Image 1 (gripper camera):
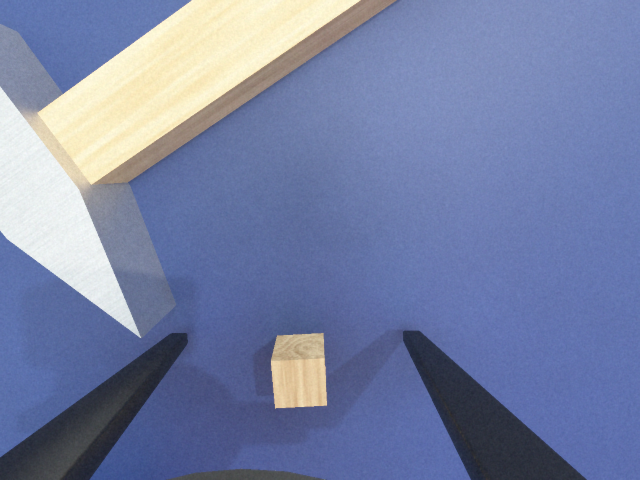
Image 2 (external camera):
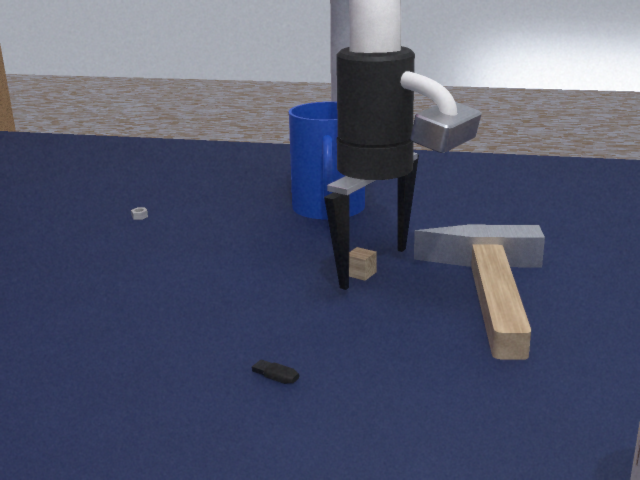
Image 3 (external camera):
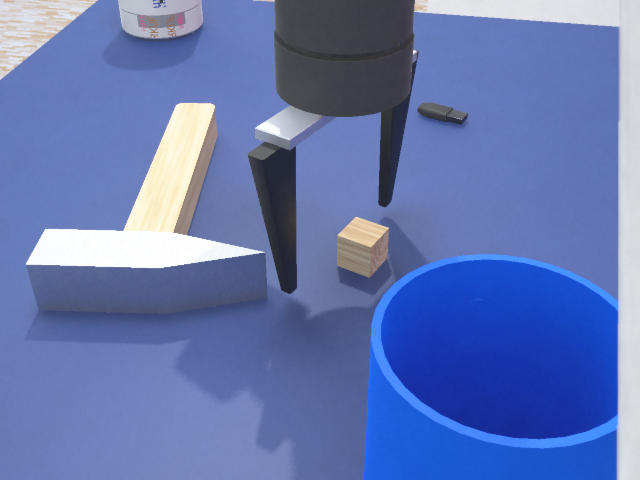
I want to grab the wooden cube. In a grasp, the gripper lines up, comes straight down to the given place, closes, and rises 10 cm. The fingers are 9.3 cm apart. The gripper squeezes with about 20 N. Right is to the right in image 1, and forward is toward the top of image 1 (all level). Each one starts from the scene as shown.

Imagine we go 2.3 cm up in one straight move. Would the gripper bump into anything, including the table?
No.

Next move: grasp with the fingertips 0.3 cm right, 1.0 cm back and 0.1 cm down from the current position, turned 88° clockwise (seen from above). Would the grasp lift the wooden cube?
Yes.

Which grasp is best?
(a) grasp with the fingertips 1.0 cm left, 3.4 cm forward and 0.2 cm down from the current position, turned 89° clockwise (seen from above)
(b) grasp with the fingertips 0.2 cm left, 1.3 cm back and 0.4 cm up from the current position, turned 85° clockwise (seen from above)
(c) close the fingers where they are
(b)

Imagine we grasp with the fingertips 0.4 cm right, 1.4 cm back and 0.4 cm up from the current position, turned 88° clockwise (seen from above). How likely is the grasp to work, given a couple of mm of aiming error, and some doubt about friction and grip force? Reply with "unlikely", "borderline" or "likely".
likely

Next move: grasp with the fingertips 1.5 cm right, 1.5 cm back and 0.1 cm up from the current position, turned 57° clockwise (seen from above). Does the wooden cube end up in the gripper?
No

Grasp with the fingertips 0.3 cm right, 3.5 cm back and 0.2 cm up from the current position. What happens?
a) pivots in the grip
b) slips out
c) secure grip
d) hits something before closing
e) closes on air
e
